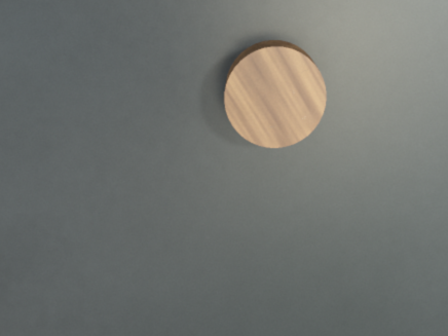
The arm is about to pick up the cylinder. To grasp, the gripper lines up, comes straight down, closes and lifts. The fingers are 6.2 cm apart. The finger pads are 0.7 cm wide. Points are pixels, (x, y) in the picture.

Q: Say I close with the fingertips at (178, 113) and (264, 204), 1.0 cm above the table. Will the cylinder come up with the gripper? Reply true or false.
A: false
